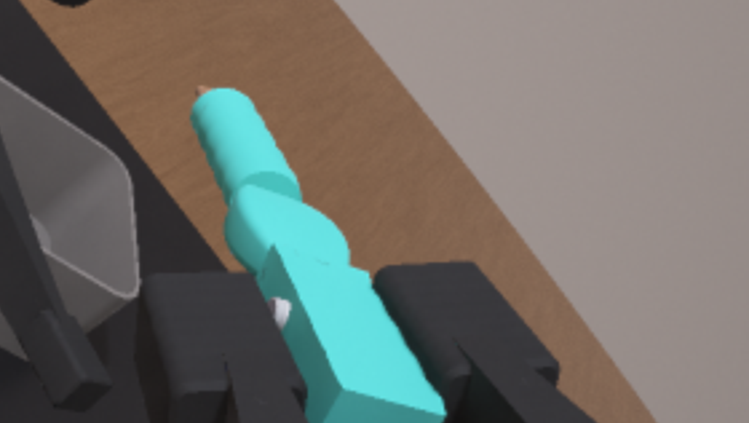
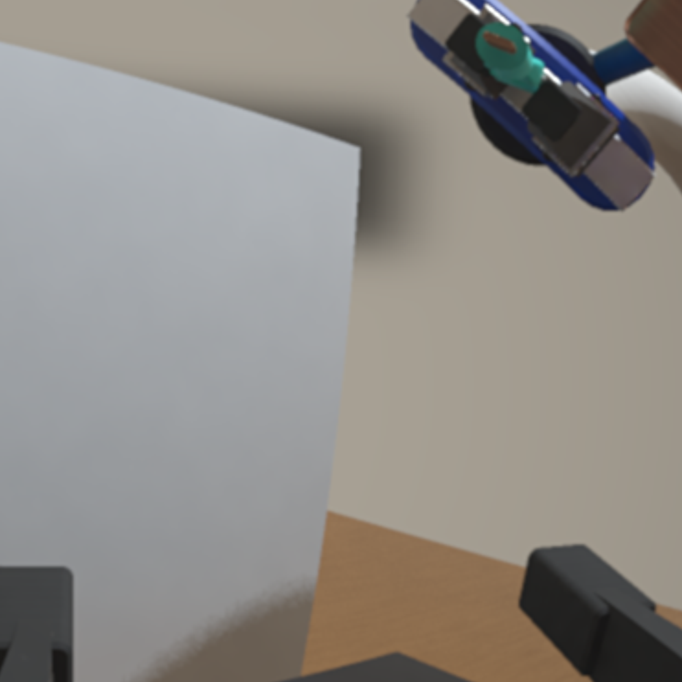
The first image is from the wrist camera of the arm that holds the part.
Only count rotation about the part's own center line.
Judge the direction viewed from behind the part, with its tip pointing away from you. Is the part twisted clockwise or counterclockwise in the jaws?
clockwise
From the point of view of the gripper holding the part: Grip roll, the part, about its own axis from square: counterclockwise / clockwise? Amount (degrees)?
clockwise, 20°
